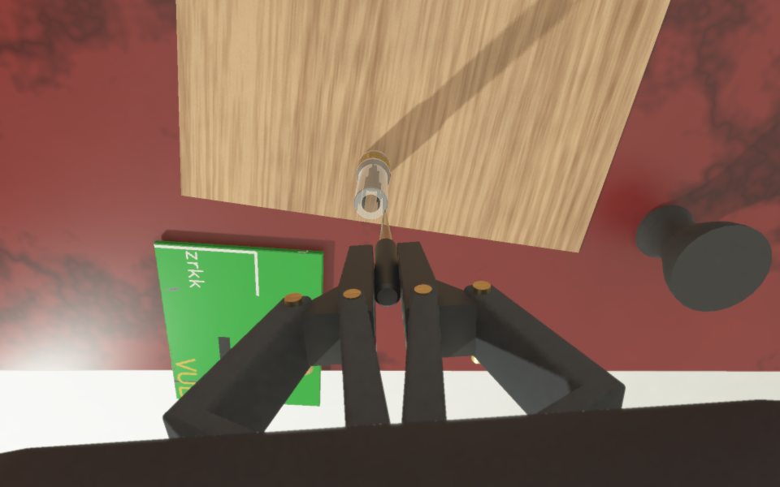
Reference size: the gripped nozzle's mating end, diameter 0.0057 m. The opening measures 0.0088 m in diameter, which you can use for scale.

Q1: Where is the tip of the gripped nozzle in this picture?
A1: x=384, y=210

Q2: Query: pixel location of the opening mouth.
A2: x=370, y=203

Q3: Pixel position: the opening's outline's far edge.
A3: x=370, y=212

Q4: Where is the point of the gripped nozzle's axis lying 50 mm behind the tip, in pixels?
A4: x=386, y=257

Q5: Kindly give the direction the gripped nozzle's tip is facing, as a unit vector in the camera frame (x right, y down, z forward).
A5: [-0.01, -0.38, 0.92]

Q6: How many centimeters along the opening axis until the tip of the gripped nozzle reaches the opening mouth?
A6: 0.19 cm

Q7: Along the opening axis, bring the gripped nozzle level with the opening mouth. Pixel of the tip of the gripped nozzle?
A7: x=384, y=209

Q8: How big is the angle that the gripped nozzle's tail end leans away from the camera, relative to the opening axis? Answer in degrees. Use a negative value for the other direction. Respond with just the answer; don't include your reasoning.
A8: -1

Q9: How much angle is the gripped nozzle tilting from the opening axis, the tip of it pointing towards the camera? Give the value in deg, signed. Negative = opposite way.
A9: -1

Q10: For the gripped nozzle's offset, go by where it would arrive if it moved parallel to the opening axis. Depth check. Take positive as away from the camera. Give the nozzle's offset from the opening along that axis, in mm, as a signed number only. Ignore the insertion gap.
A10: +2.6
